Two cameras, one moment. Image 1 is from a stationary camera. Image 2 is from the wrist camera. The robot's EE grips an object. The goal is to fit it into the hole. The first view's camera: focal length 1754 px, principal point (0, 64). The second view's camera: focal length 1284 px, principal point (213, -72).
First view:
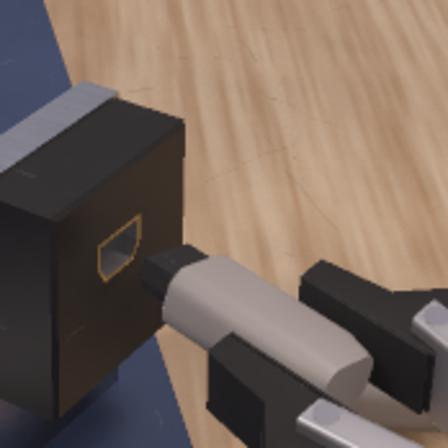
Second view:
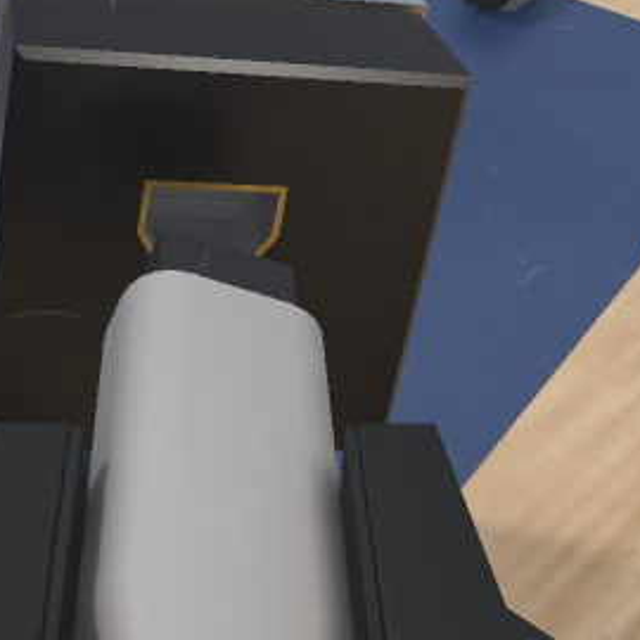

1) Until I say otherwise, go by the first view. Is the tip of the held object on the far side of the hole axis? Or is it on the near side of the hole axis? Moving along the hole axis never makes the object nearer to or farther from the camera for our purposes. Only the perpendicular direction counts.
Near side
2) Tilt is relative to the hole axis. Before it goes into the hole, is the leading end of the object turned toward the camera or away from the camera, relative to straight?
away
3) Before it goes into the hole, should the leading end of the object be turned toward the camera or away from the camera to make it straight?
toward
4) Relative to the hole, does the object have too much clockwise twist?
Yes.
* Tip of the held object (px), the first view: (161, 266)
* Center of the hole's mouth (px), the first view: (119, 250)
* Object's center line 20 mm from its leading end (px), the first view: (243, 319)
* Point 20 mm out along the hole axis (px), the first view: (208, 284)
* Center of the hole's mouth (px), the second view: (210, 225)
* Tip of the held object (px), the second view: (213, 276)
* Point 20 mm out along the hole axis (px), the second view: (252, 354)
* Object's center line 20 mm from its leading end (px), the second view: (213, 449)
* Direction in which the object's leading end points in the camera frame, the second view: [0.00, -0.41, 0.91]
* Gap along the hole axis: 11 mm
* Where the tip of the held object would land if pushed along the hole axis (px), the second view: (193, 211)
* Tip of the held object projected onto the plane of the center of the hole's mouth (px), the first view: (113, 248)
